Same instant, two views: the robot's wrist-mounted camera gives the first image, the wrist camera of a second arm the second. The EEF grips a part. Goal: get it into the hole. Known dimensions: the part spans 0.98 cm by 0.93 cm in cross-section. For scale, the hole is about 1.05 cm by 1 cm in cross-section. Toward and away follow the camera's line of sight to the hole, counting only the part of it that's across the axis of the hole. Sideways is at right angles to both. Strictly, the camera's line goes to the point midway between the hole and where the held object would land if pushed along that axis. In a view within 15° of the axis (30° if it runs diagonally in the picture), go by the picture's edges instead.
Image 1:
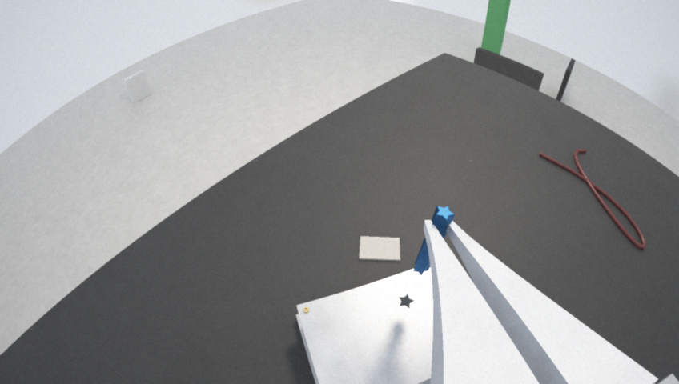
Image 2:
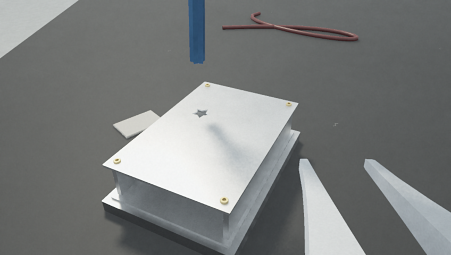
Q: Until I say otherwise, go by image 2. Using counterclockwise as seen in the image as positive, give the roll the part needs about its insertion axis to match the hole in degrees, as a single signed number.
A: 17

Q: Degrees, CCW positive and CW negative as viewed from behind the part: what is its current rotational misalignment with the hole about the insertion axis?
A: -17°

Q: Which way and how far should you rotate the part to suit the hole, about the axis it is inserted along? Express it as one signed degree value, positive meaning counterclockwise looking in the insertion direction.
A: +17°

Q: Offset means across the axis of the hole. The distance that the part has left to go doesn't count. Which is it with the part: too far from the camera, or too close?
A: Too far from the camera, 7.9 mm.

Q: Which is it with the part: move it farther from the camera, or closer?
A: Move it closer to the camera, 7.9 mm.

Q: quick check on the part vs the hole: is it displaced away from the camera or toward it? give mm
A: away from the camera, 7.9 mm

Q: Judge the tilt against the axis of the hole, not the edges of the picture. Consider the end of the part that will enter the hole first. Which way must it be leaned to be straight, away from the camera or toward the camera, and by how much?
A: Away from the camera, 3°

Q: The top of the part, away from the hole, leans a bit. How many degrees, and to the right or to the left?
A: 2° to the right

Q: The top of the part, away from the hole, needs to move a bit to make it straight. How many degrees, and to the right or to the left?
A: 2° to the left
